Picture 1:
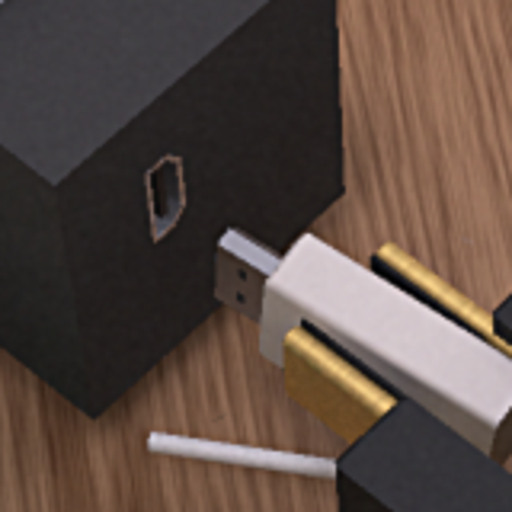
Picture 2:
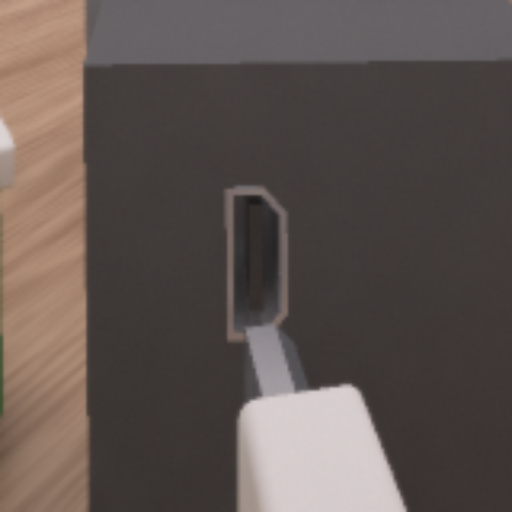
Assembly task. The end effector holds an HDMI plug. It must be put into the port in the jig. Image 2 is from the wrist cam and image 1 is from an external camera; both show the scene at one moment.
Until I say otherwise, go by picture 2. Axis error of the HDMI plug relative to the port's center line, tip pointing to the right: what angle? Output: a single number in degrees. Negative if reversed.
-8
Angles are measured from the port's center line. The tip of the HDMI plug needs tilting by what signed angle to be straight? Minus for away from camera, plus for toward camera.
-7°
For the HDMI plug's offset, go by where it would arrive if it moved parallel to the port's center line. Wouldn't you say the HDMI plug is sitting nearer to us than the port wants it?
No
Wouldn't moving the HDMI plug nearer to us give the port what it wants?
Yes
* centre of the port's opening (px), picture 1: (166, 194)
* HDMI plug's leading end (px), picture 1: (224, 257)
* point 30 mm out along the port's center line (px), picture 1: (335, 322)
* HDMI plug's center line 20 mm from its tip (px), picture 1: (350, 336)
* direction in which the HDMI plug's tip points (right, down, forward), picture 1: [-0.83, -0.52, 0.19]
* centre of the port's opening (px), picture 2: (257, 263)
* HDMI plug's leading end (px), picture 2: (268, 392)
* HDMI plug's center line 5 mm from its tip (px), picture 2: (283, 449)
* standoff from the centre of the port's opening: 10.2 mm
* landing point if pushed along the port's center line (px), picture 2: (258, 308)
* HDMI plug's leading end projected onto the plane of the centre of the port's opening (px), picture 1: (168, 215)
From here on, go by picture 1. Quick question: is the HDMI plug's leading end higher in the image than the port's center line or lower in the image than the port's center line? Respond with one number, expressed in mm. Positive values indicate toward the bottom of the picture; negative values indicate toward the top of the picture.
1.9
